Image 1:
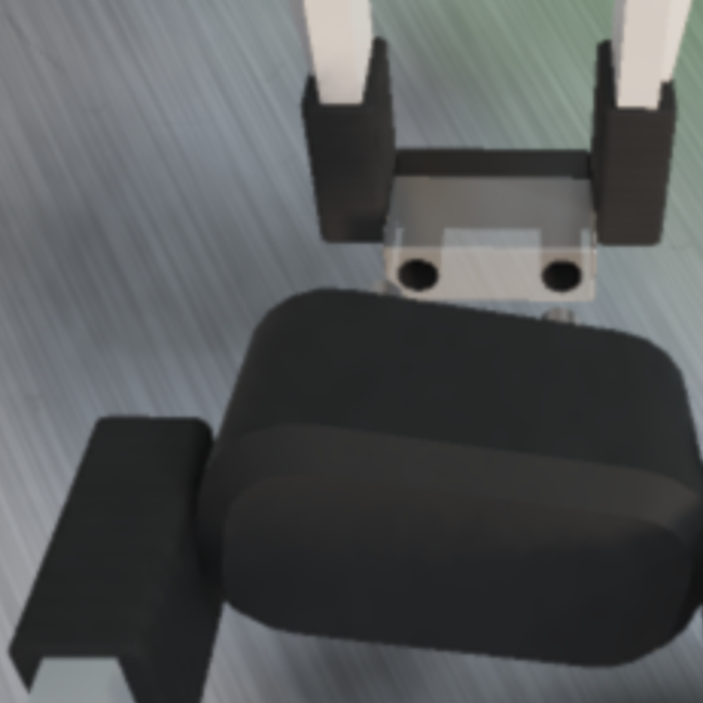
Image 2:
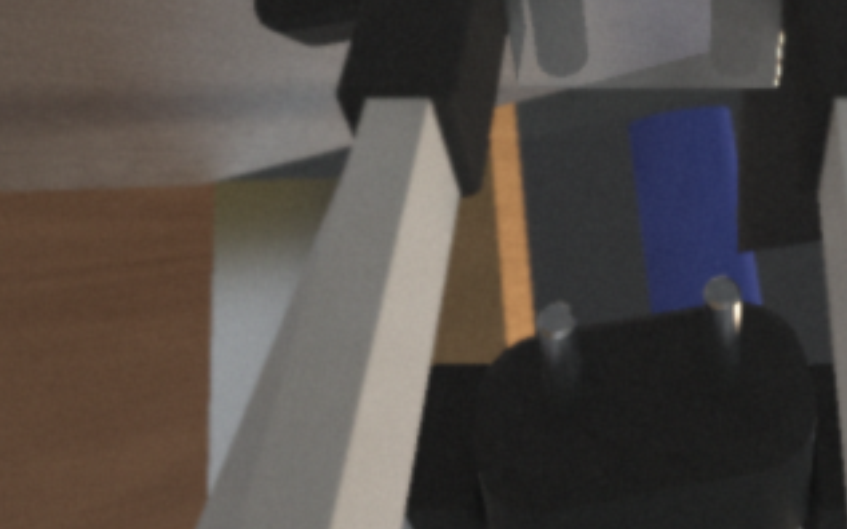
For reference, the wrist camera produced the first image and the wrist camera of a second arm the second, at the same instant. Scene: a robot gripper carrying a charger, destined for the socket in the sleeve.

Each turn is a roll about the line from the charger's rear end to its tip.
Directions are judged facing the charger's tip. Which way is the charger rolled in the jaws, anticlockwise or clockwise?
Anticlockwise
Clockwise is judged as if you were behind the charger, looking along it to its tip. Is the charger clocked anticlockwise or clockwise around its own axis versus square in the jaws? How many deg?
Clockwise, 10 degrees
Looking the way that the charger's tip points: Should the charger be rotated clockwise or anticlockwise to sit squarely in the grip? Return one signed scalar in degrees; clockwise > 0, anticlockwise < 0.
-10
